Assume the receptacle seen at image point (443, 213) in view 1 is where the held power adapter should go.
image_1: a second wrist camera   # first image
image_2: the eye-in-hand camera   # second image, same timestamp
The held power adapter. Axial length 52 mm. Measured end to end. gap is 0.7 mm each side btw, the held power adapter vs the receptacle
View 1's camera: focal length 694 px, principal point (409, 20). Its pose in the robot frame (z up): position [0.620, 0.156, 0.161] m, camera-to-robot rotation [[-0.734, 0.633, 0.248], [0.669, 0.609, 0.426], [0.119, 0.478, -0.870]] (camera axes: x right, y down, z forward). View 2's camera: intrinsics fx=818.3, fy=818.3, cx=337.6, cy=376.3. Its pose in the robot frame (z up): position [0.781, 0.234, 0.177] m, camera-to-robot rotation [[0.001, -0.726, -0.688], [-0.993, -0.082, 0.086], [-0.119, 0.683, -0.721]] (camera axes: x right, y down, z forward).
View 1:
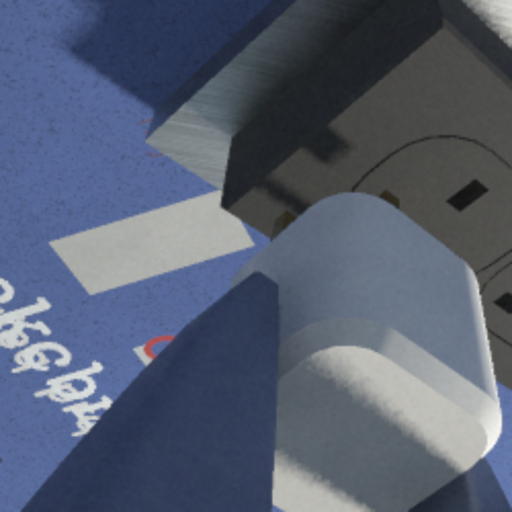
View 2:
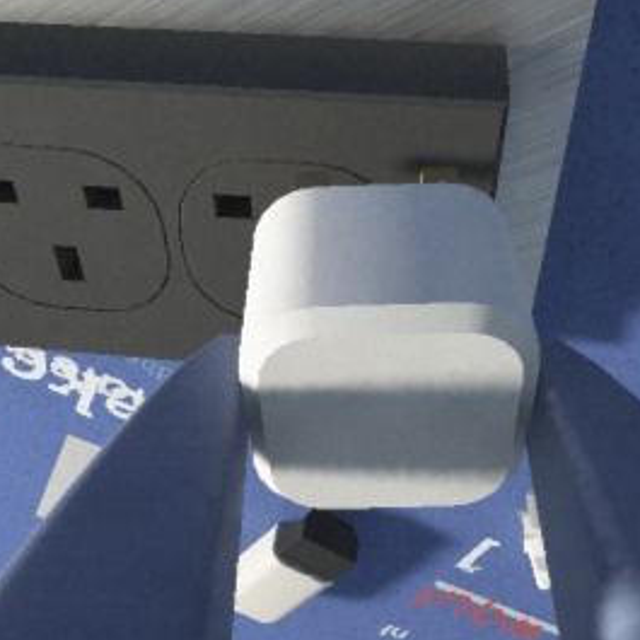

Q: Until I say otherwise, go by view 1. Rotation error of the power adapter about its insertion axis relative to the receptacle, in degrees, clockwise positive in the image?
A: -2

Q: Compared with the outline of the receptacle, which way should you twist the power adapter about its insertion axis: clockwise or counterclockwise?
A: Twist it clockwise.

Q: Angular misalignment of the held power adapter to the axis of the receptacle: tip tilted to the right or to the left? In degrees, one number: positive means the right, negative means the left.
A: +4

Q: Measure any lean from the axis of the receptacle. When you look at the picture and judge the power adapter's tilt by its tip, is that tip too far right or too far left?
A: The tip is too far right.

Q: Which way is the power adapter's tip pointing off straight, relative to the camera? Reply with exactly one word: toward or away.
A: away

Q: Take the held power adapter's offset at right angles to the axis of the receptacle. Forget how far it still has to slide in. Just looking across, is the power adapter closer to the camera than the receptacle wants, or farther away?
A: closer

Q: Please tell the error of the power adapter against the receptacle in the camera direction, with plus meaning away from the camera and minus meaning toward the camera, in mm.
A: -7.5 mm

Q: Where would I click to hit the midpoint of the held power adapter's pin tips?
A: (356, 223)

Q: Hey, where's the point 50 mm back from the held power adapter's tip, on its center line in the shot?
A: (348, 433)

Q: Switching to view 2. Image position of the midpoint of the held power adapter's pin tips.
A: (376, 223)

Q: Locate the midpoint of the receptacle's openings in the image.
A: (289, 250)

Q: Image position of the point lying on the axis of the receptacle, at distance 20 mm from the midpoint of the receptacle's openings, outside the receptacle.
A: (272, 311)

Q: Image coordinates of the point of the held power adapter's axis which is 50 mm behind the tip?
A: (388, 417)

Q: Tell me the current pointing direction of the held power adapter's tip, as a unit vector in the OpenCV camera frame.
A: [0.00, -0.69, 0.72]

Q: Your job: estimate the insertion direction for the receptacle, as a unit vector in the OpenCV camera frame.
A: [0.12, -0.68, 0.72]

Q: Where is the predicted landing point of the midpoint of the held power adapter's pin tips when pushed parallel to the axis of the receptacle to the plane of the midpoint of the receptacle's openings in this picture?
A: (379, 205)

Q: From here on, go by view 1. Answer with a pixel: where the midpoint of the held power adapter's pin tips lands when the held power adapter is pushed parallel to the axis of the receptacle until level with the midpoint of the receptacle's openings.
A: (355, 204)
